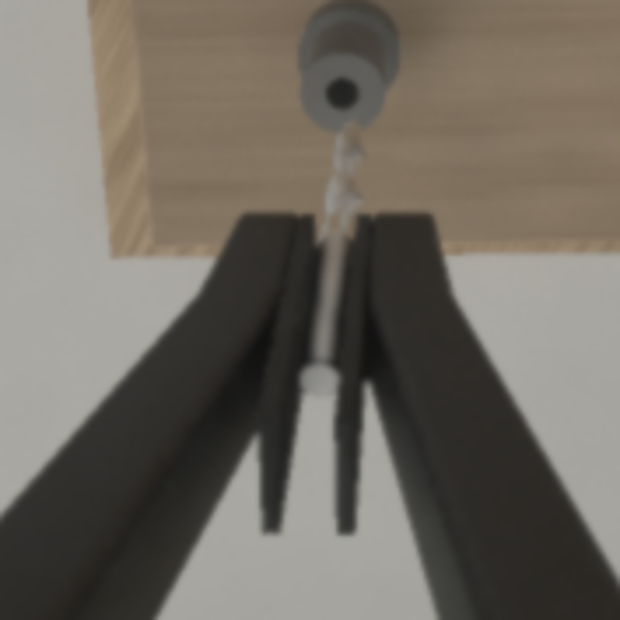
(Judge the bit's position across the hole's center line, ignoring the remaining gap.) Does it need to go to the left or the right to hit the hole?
left

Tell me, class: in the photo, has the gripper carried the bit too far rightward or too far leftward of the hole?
It has carried it too far rightward.

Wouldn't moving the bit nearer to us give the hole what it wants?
Yes

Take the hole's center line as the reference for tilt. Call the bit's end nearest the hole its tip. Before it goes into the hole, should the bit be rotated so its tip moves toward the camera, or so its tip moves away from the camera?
It should be rotated so its tip moves away from the camera.

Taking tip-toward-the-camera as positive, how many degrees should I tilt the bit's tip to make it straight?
-3 degrees
